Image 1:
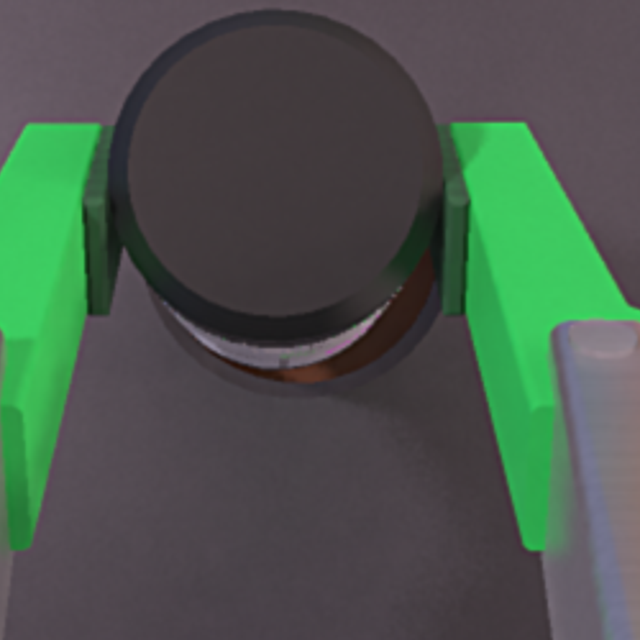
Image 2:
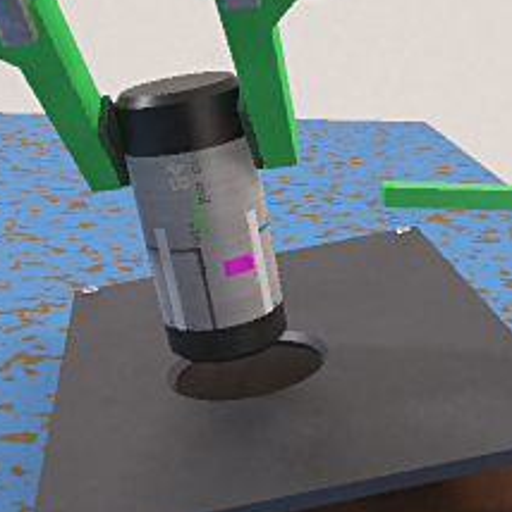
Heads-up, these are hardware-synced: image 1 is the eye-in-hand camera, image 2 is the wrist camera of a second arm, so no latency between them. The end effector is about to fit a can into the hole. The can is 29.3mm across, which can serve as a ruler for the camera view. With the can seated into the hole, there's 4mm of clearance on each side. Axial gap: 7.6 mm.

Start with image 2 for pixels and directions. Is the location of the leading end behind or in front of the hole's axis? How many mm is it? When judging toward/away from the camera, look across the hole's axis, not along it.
In front, 2.1 mm
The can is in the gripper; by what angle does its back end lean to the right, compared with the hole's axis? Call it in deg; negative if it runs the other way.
-0.2
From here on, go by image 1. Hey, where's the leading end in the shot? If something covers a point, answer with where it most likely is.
(277, 252)
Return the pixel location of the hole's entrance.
(298, 237)
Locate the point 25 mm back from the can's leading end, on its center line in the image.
(276, 225)
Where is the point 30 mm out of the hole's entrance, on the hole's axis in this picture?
(301, 203)
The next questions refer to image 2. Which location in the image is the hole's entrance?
(247, 363)
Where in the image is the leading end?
(229, 341)
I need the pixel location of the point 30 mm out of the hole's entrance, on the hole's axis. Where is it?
(225, 250)
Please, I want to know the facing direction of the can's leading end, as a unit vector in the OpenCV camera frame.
[0.16, 0.90, 0.41]
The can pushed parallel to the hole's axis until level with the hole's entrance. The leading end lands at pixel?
(235, 369)
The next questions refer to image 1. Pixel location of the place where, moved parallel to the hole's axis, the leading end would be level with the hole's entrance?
(277, 258)
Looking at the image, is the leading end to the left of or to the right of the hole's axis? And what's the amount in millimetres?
Left, 2.7 mm
